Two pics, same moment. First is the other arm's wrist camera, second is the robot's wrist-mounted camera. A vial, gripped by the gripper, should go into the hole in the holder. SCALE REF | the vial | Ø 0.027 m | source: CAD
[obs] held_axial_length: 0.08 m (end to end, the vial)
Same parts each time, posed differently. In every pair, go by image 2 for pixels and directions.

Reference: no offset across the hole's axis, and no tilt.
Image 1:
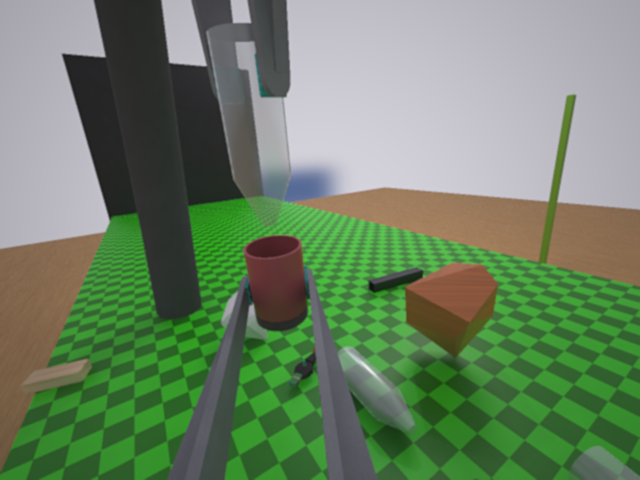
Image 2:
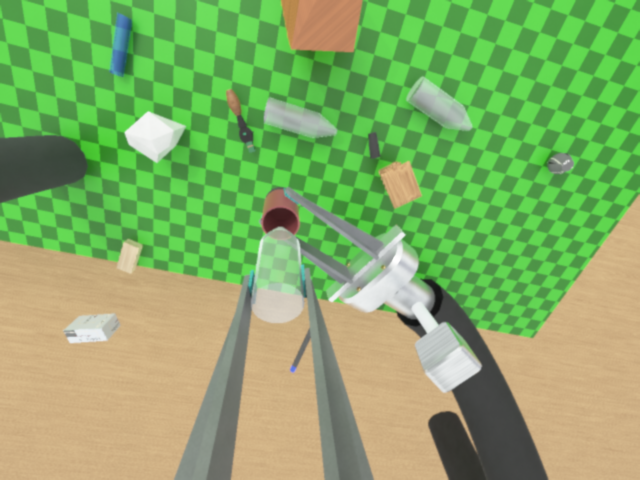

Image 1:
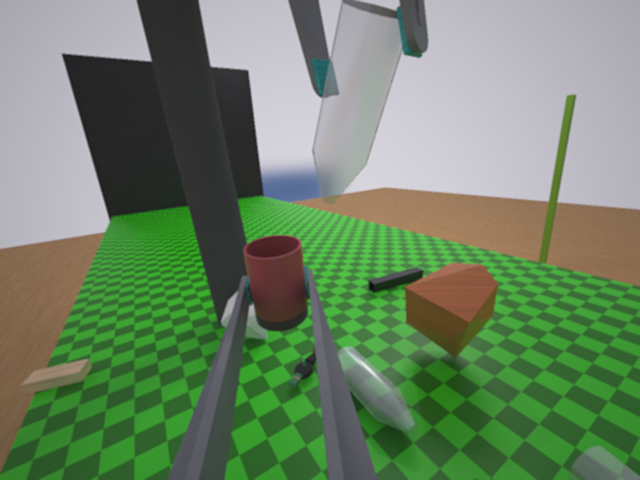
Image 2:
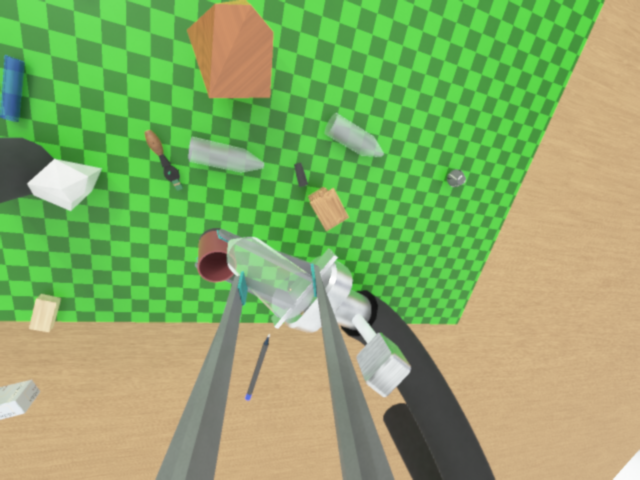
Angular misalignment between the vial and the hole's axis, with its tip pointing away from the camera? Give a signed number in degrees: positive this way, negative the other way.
4

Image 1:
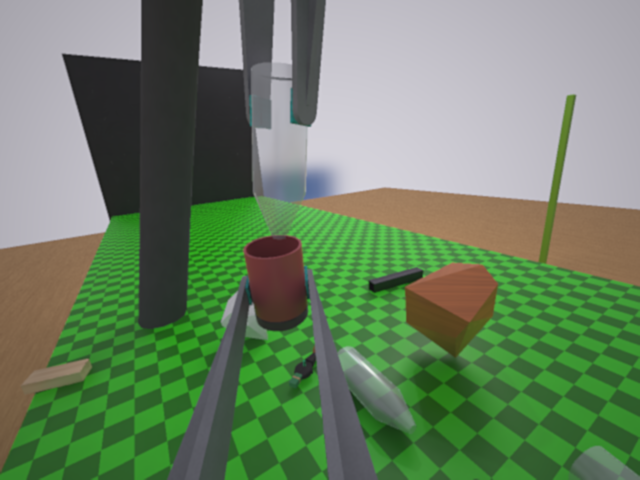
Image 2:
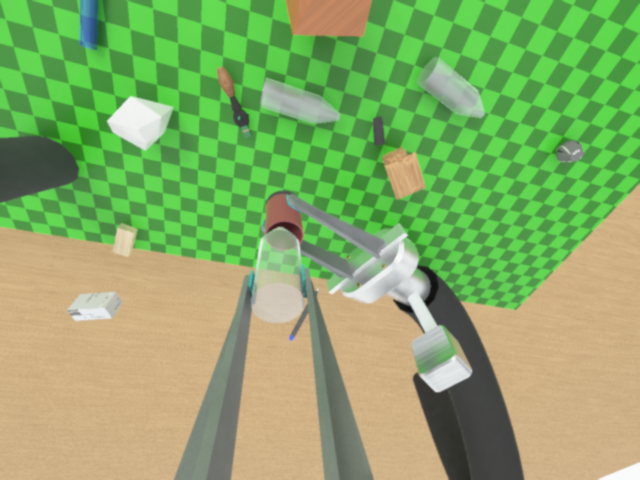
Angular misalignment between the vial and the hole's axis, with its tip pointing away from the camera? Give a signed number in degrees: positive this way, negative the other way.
10
